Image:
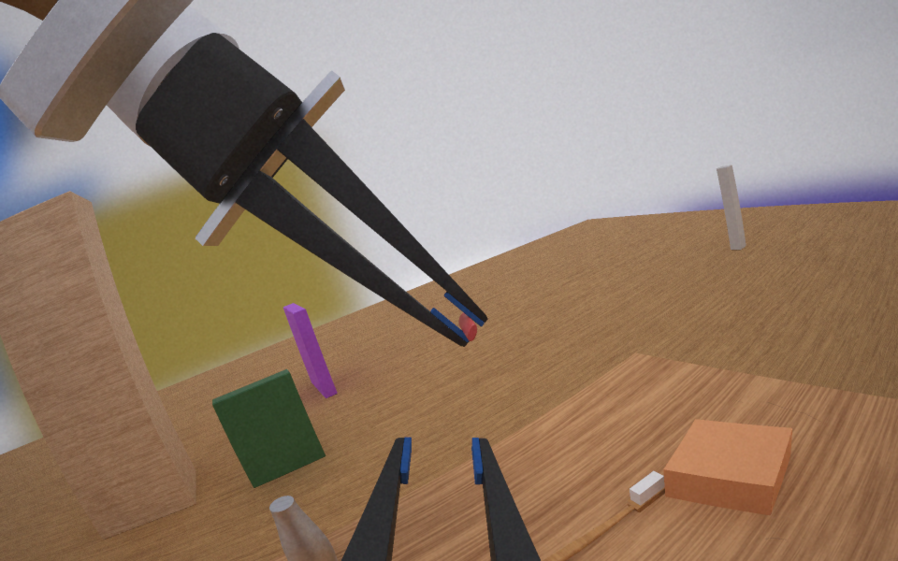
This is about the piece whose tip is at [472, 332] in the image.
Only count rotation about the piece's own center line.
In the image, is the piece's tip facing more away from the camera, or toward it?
toward

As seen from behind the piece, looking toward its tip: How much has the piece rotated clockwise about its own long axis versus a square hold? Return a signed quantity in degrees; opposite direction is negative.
25
